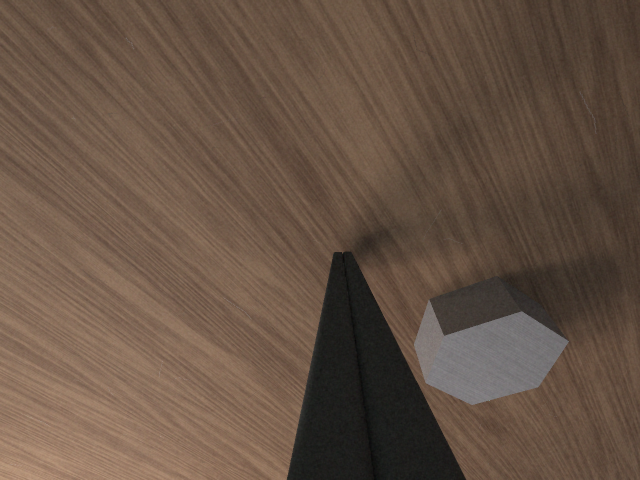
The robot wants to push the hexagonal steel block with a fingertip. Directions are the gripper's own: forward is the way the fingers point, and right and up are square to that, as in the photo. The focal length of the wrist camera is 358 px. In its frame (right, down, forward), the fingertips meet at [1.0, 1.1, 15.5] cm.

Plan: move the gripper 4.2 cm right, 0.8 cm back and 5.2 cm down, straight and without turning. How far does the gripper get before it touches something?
About 5.5 cm

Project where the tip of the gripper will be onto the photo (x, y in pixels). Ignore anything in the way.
[426, 357]

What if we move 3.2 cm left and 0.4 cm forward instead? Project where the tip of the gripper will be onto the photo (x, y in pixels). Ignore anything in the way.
[269, 262]

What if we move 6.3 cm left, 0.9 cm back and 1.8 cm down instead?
[198, 315]

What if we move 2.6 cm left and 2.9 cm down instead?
[287, 317]

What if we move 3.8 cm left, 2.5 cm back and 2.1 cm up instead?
[236, 262]

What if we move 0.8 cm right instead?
[360, 265]
